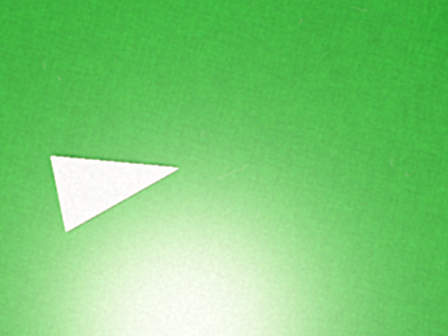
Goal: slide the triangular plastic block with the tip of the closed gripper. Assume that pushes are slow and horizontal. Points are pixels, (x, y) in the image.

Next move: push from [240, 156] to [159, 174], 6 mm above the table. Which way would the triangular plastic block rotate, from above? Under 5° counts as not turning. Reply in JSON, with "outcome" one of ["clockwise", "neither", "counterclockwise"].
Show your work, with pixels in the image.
In the image, it goes mostly left.
The center of mass is at [99, 186].
The push's line passes through the center of mass.
Pushing left, through the center of mass, slides it with almost no turn.
Answer: {"outcome": "neither"}
